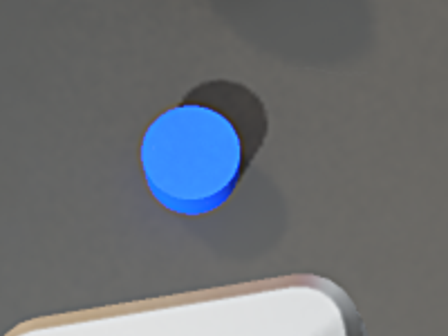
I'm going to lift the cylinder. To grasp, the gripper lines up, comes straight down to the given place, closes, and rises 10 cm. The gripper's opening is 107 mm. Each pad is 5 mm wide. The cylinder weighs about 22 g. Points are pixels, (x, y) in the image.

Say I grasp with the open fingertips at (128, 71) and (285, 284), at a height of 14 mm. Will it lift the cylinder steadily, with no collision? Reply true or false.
true
